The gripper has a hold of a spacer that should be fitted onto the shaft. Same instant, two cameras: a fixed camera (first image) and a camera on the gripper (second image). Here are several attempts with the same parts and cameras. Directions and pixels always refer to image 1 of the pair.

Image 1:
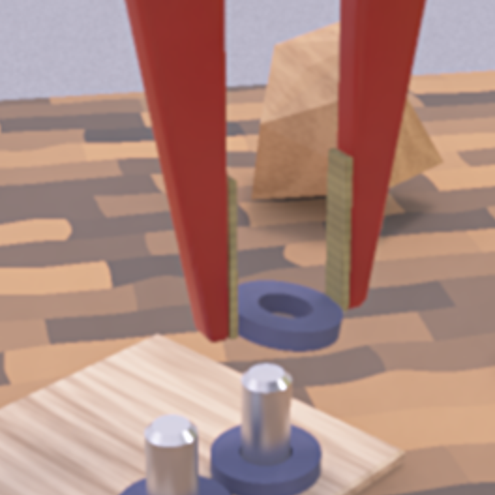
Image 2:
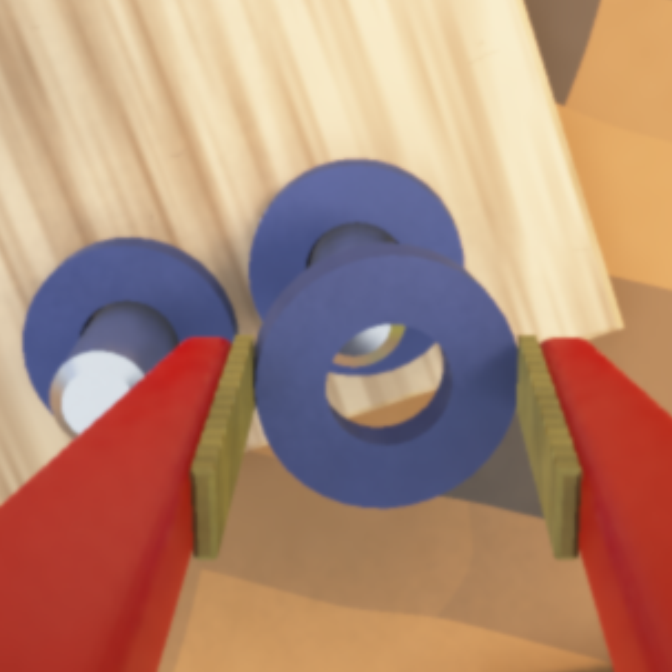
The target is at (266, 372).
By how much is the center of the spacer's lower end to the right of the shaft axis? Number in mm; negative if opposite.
4
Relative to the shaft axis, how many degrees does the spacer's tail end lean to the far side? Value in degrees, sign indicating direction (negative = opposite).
3
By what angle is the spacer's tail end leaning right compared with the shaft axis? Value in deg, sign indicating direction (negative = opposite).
9
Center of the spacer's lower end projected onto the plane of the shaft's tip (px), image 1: (281, 372)
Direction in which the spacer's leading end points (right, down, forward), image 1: [-0.17, 0.92, 0.35]
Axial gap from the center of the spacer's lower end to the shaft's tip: 13 mm

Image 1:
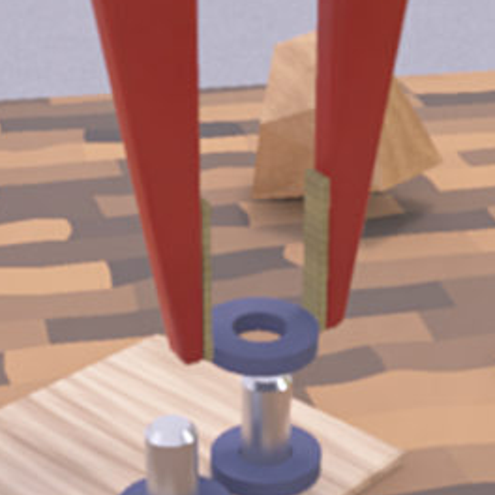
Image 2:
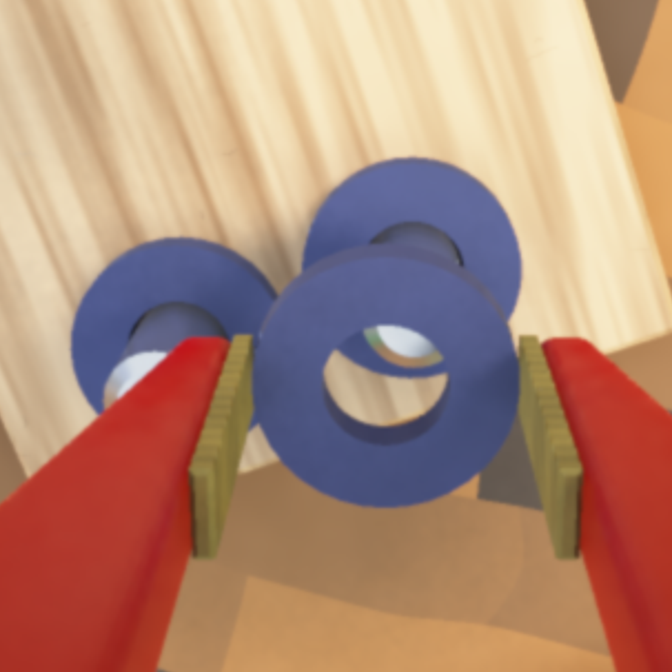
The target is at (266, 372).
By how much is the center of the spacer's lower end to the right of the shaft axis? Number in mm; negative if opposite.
-2
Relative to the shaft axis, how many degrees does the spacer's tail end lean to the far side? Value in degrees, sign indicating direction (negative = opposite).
-3
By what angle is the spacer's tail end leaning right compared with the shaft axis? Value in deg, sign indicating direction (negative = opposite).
2
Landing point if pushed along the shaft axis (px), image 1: (259, 381)
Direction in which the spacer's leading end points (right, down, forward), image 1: [-0.05, 0.89, 0.45]
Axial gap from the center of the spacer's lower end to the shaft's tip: 10 mm

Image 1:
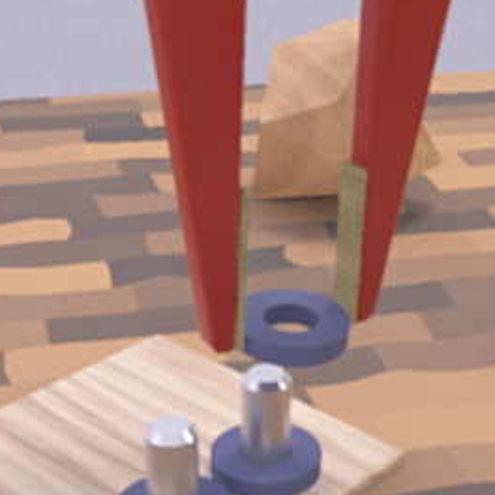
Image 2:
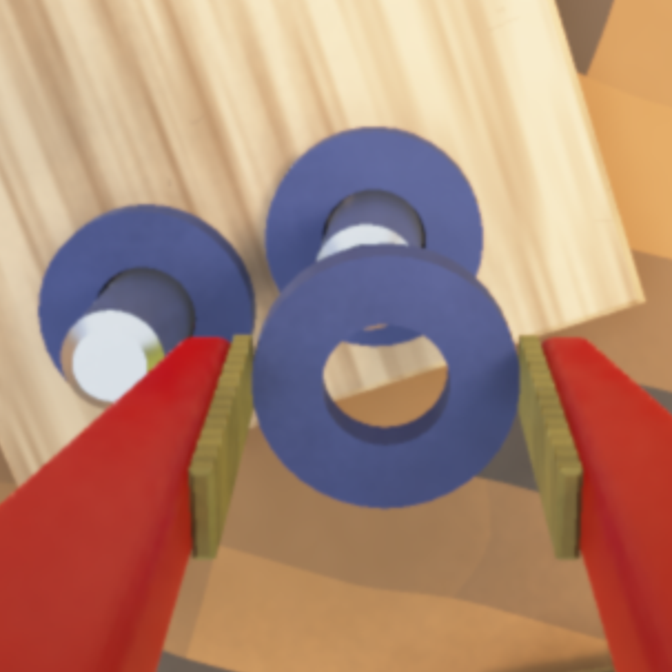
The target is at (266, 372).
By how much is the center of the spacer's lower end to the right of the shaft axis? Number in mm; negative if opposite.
5
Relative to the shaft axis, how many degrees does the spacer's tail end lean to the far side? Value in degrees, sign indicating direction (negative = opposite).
-1
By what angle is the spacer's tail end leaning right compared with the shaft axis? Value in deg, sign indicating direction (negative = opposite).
4
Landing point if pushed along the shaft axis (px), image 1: (288, 382)
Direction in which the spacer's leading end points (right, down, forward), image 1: [-0.08, 0.90, 0.42]
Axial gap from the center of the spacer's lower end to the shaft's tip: 12 mm

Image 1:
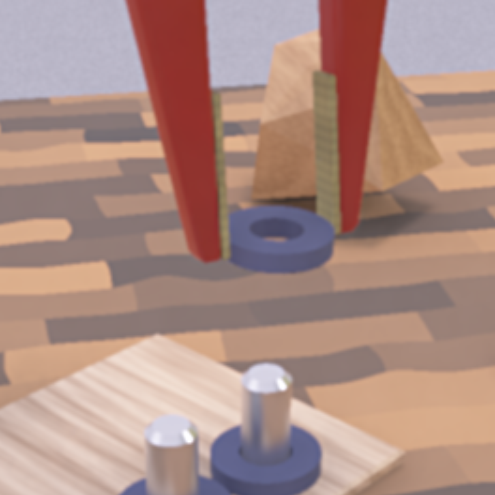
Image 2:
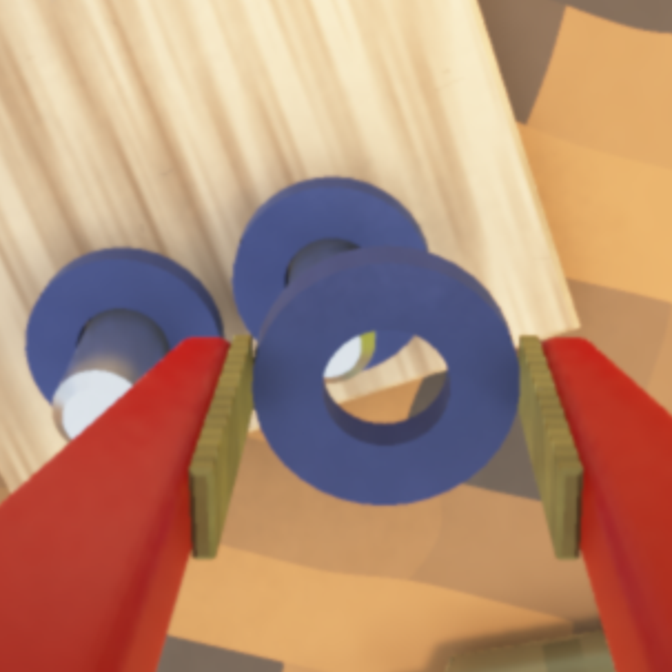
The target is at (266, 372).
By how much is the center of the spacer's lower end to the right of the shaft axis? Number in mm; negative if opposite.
2
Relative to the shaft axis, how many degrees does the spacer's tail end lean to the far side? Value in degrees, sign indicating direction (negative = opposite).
0
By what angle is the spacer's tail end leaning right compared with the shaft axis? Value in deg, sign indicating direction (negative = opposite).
2
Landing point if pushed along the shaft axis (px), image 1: (275, 349)
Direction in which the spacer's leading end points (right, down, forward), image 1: [-0.05, 0.91, 0.40]
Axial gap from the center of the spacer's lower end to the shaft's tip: 28 mm

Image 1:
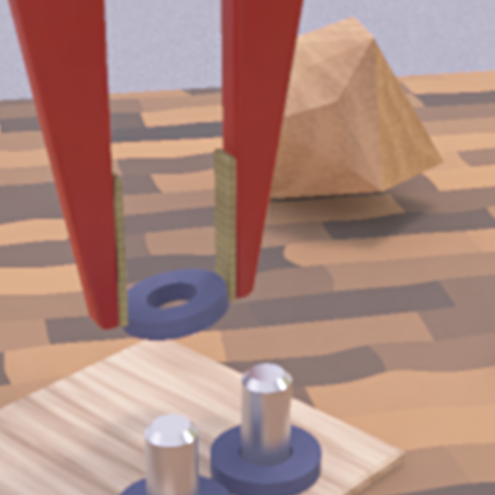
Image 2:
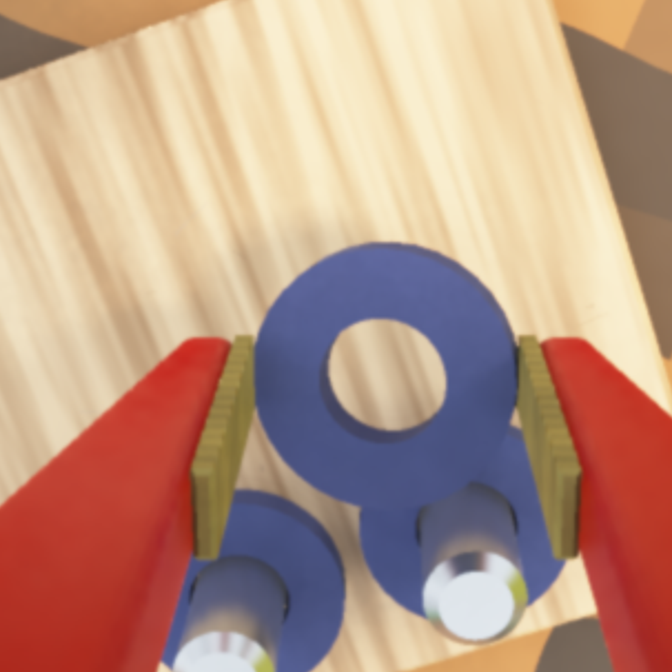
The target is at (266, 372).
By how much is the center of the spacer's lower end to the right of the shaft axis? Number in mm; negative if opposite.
-22
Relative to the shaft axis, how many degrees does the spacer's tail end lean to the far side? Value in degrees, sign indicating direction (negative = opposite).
0
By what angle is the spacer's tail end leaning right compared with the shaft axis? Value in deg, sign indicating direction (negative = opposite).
-10
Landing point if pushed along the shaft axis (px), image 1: (176, 329)
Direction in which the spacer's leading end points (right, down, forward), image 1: [0.16, 0.89, 0.42]
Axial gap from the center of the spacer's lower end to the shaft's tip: 5 mm

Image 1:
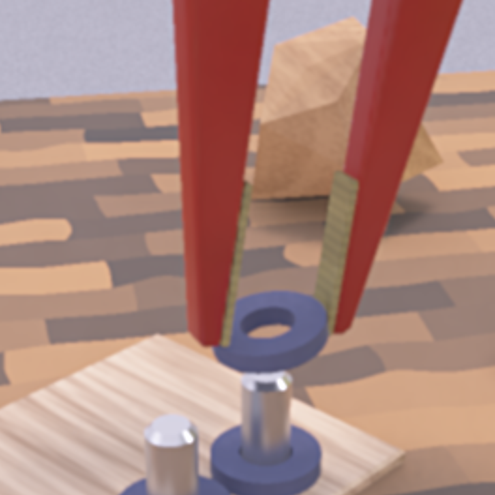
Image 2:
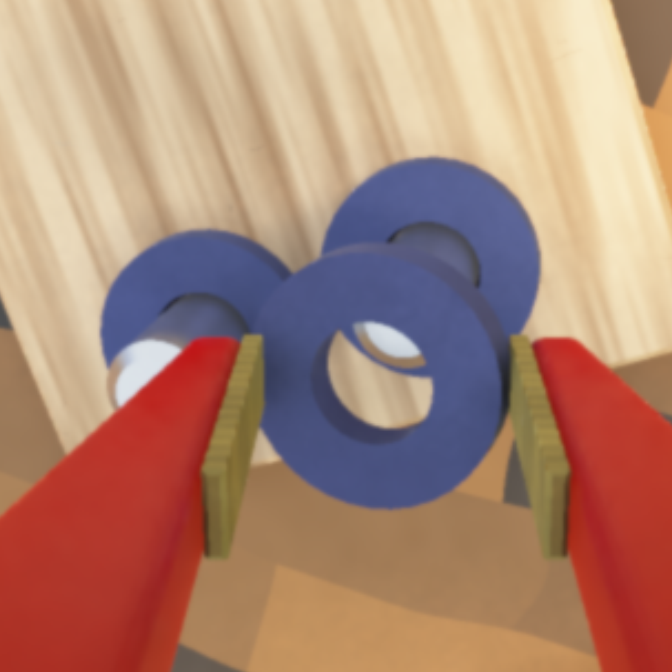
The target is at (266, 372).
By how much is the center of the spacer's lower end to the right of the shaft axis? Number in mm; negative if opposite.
1
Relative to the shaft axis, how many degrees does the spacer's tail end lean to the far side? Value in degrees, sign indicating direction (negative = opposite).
-4
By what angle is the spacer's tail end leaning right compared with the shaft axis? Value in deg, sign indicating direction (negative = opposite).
-8
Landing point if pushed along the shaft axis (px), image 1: (270, 377)
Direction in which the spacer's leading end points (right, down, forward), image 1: [0.12, 0.87, 0.47]
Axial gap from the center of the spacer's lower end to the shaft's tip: 10 mm
